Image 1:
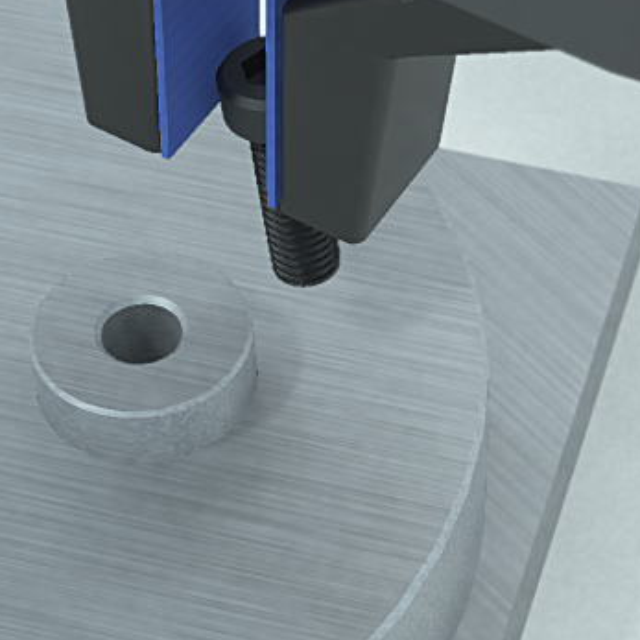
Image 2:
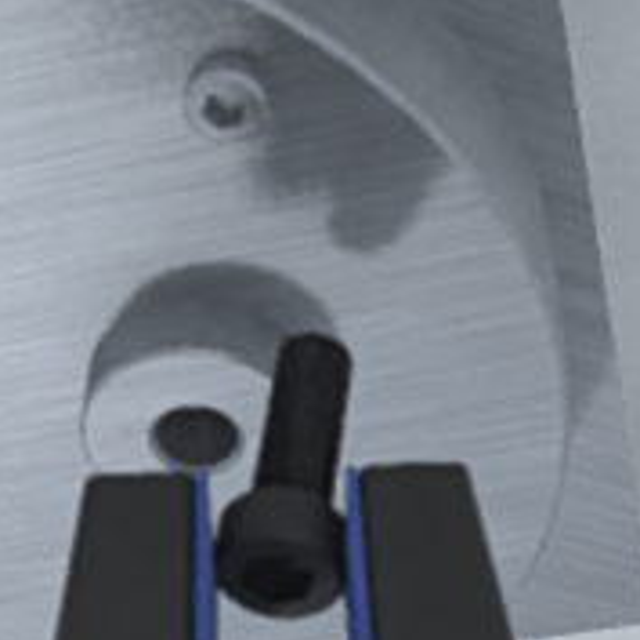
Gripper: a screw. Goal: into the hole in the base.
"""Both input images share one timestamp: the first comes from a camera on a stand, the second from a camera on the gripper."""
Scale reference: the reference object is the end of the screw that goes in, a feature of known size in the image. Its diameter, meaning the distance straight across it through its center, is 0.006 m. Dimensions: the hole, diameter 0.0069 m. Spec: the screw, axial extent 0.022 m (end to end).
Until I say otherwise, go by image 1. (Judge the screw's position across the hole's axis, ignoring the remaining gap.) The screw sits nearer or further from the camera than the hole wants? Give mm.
Further, 3.2 mm.
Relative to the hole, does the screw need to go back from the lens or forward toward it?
Forward toward the lens, 3.2 mm.
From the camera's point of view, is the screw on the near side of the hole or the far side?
The far side.
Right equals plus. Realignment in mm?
-14.4 mm
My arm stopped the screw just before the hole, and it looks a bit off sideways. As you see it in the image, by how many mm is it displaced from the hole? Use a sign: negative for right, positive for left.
-14.4 mm
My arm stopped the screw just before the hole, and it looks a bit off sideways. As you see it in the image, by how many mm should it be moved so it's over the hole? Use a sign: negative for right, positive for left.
+14.4 mm
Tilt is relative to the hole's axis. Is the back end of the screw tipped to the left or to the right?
left
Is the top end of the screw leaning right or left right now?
Left
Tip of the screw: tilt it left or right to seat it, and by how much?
Left by 4°
